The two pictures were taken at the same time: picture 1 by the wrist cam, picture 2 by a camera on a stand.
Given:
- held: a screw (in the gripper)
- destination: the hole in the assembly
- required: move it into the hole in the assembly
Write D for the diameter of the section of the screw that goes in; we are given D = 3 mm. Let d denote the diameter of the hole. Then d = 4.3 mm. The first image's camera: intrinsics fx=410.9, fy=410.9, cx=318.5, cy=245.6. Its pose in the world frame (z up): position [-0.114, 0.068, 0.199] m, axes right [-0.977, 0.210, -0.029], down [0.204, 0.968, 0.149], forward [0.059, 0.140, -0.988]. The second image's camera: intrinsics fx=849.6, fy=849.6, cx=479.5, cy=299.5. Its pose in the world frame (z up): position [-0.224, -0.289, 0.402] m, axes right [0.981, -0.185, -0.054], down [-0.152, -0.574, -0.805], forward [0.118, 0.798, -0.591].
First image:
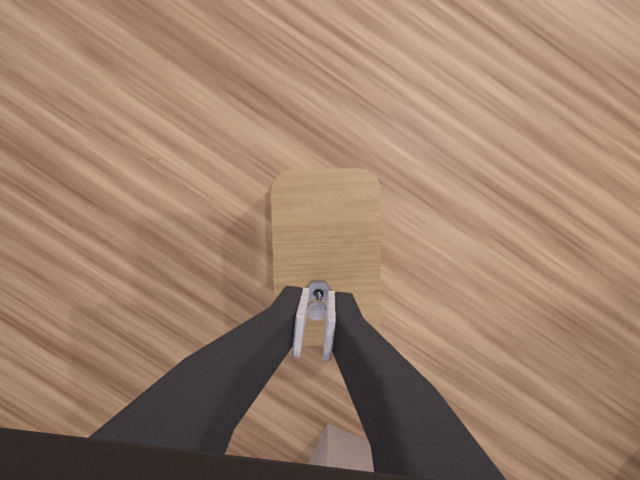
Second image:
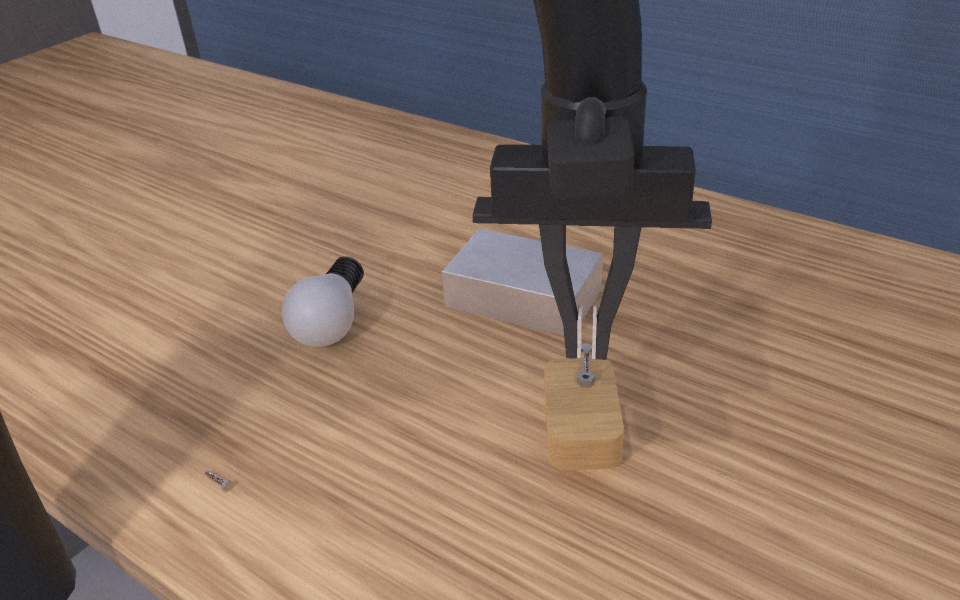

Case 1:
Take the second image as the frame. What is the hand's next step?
Move the screw 1 mm further from the camera. Then push it straight in.
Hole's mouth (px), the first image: (318, 294)
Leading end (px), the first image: (318, 295)
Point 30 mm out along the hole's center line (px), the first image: (315, 317)
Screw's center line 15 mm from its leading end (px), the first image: (317, 305)
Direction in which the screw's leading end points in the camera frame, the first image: [0.03, -0.15, 0.99]
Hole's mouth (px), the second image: (586, 375)
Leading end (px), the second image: (586, 372)
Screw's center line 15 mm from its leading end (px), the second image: (586, 354)
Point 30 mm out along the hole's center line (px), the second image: (586, 340)
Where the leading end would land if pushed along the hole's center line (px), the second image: (586, 376)
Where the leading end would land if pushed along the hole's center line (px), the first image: (318, 292)
